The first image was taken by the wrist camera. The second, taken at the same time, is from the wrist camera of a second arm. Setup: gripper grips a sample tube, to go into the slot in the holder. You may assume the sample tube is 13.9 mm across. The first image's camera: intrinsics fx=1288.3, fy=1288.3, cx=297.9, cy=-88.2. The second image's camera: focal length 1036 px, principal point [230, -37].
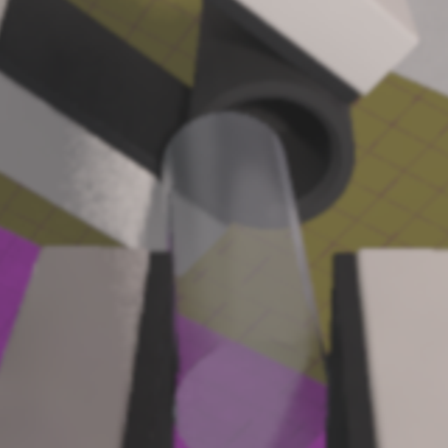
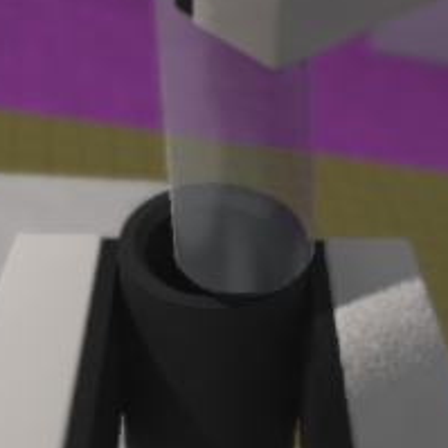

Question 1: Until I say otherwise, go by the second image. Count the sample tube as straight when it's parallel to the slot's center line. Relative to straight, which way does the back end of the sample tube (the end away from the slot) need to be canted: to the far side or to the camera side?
Camera side

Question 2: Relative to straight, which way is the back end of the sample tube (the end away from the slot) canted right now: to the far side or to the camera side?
Far side

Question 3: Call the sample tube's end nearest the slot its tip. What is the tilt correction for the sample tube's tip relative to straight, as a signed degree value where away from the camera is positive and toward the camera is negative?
+4°

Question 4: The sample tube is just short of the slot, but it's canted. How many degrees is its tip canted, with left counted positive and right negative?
-4°

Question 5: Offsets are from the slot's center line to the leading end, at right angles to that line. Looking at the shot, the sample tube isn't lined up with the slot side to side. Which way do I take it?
Left

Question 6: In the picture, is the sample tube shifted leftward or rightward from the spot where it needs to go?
It's shifted rightward.

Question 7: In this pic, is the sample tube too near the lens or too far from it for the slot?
Too near
